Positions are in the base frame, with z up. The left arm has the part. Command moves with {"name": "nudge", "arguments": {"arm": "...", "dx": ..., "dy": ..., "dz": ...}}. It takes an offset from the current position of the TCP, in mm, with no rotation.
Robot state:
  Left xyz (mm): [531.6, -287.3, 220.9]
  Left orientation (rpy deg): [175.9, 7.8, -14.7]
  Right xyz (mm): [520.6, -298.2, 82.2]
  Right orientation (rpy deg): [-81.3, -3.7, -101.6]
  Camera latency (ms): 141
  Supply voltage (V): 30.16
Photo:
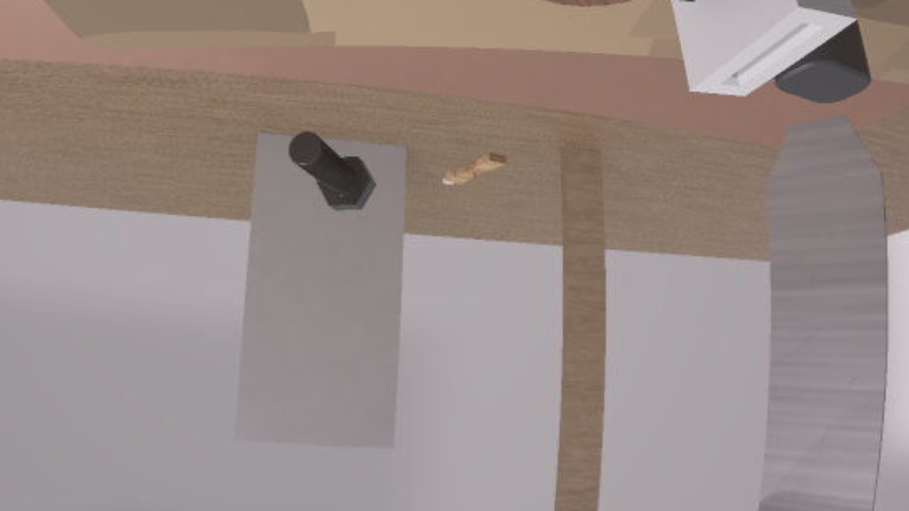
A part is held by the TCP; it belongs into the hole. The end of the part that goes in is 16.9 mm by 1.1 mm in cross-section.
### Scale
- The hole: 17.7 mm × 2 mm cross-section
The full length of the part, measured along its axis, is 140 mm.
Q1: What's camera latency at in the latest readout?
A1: 141 ms
